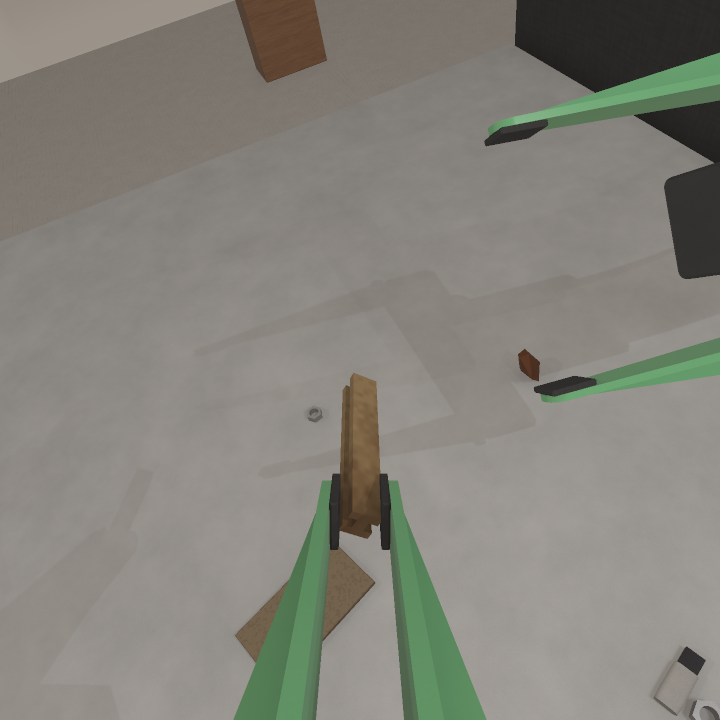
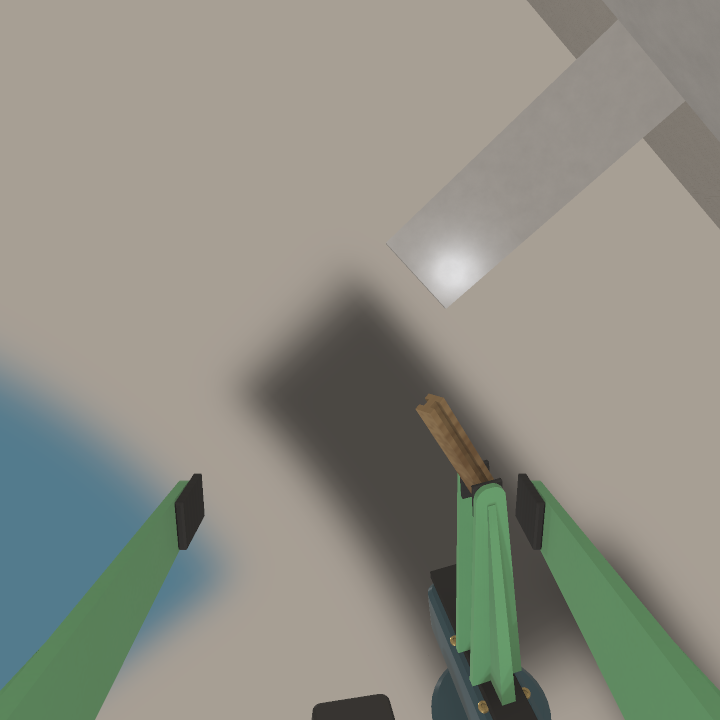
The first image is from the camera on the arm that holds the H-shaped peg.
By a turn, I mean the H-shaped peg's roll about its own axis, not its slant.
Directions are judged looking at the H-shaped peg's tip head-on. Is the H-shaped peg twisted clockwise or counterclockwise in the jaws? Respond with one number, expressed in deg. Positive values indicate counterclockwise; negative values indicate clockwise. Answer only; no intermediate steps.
26

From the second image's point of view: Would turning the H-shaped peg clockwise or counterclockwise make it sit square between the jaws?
clockwise
